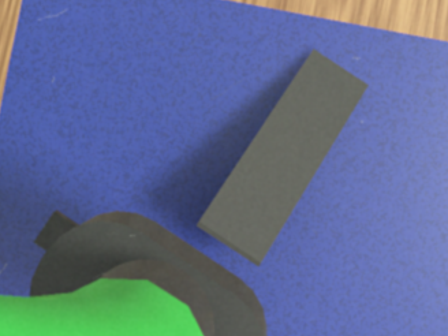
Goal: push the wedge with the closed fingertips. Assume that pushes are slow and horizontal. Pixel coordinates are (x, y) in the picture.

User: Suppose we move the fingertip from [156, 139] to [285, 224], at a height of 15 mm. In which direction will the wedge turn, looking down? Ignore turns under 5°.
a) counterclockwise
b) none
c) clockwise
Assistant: a
